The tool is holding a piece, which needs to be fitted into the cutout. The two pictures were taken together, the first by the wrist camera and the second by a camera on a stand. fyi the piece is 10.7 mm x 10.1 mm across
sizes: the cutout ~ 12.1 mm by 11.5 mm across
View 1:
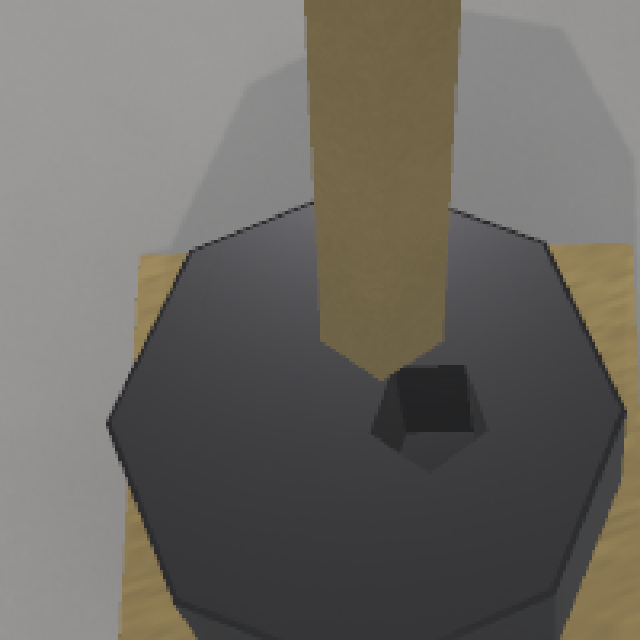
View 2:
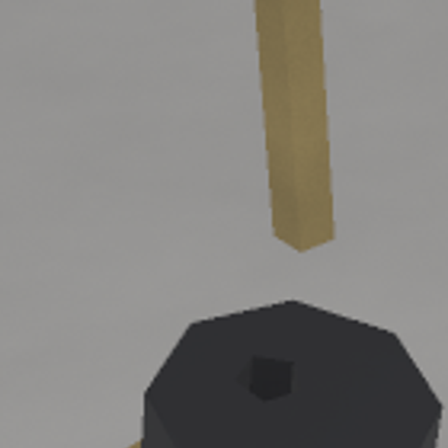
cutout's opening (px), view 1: [429, 413]
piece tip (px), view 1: [382, 323]
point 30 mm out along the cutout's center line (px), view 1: [411, 312]
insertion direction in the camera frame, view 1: [0.00, 0.40, 0.92]
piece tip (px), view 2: [305, 230]
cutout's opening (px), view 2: [269, 378]
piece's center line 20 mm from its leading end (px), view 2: [299, 142]
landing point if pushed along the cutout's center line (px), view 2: [289, 377]
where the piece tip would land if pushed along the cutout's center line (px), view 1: [406, 440]

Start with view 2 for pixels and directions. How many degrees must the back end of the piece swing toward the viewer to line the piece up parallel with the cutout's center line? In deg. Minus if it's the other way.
-3

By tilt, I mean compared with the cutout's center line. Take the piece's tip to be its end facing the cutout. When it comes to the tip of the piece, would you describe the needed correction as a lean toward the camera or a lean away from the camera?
Toward

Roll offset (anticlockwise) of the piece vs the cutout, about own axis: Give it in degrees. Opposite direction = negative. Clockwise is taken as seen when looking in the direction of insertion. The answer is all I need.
0

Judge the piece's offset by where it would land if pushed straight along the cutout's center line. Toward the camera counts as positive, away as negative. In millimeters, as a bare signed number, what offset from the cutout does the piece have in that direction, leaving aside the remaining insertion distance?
-0.7

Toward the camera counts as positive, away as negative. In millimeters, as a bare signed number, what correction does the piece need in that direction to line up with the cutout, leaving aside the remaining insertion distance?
0.7

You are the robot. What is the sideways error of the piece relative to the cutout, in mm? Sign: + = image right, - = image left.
+3.6 mm

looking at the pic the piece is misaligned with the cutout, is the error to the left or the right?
to the right

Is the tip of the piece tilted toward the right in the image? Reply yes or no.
yes
